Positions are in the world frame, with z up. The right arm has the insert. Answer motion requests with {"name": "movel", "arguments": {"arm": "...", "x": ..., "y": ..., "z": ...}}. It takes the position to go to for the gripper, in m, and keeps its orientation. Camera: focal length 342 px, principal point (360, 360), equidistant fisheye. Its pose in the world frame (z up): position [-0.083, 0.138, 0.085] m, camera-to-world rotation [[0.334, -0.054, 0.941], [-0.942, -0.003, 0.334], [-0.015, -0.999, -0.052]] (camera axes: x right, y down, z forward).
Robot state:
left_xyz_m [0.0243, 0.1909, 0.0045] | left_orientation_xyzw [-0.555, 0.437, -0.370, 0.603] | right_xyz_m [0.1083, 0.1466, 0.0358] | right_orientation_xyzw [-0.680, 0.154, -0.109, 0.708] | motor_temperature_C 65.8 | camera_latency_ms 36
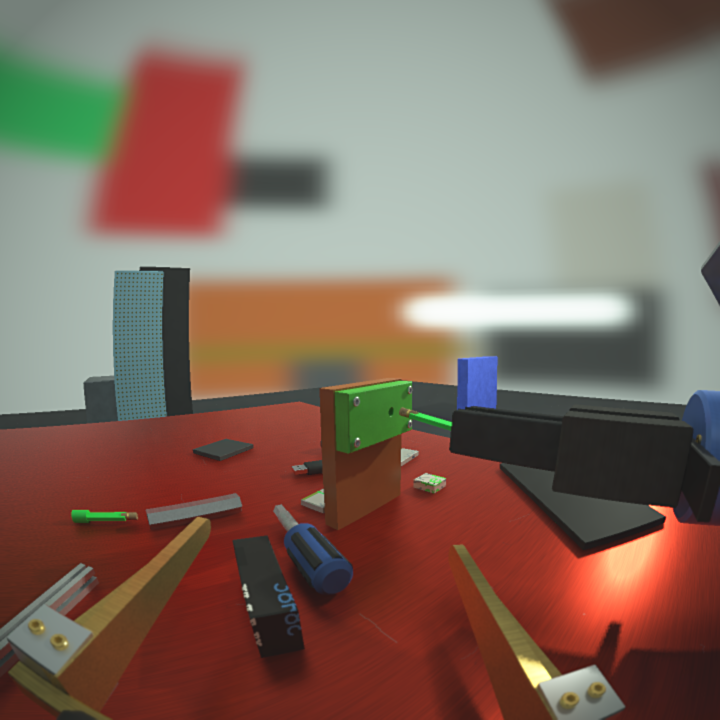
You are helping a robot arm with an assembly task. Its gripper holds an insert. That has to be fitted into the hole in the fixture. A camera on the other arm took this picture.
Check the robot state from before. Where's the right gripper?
[0.1083, 0.1466, 0.0358]
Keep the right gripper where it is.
{"name": "movel", "arguments": {"arm": "right", "x": 0.1083, "y": 0.1466, "z": 0.0358}}
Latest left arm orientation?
[-0.555, 0.437, -0.370, 0.603]
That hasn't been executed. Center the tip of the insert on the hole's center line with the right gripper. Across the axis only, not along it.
{"name": "movel", "arguments": {"arm": "right", "x": 0.1126, "y": 0.1449, "z": 0.0335}}
